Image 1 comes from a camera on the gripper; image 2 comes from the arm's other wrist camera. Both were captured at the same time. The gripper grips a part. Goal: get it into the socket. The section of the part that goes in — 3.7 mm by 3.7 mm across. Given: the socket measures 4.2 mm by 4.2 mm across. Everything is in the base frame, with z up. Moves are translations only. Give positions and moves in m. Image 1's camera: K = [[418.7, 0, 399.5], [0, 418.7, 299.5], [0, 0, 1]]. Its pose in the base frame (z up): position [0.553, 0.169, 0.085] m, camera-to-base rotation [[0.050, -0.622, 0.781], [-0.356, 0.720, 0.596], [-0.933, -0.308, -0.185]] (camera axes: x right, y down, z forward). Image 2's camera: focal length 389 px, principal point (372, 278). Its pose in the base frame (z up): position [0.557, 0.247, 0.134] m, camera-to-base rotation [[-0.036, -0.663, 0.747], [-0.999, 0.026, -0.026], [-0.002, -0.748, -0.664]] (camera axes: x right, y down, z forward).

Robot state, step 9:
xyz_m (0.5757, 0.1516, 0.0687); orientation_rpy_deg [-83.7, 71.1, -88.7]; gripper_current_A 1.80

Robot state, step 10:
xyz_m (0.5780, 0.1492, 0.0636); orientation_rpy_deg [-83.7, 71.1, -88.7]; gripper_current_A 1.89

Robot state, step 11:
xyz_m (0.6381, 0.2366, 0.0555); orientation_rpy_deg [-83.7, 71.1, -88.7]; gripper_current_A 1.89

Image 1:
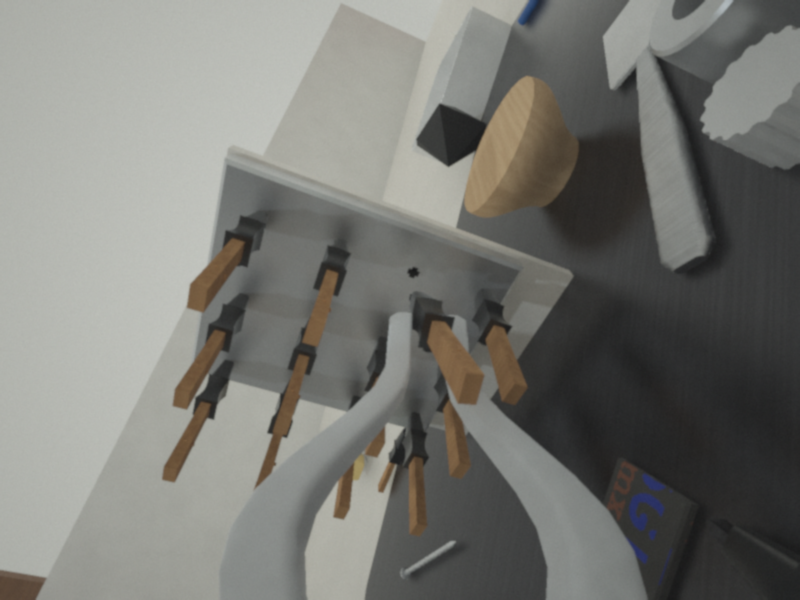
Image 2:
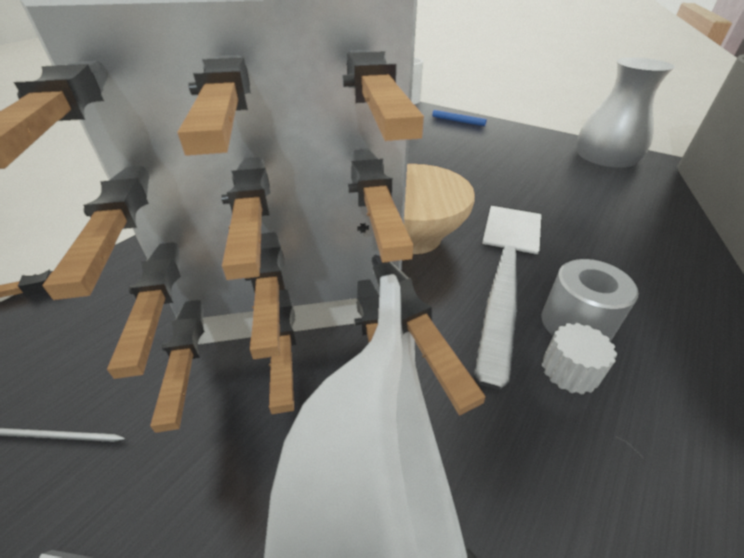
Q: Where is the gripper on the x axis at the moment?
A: 0.6381
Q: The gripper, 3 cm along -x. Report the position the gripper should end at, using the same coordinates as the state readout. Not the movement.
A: (0.6081, 0.2366, 0.0555)
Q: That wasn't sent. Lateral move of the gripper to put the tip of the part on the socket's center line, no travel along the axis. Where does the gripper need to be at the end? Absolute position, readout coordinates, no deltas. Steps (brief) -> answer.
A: Now at (0.6381, 0.2366, 0.0555)
Move by (-0.0001, 0.0009, -0.0007)
x: 0.6381 - 0.0001 = 0.6380
y: 0.2366 + 0.0009 = 0.2375
z: 0.0555 - 0.0007 = 0.0548
Final answer: (0.6380, 0.2375, 0.0548)
